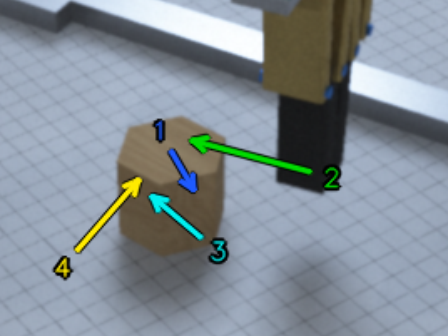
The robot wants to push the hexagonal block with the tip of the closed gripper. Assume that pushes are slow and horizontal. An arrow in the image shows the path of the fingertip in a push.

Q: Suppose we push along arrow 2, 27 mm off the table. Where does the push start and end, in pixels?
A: From [309, 171] to [192, 140]

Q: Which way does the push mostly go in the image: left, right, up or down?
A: left

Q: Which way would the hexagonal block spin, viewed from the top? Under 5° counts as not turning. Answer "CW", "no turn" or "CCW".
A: CCW
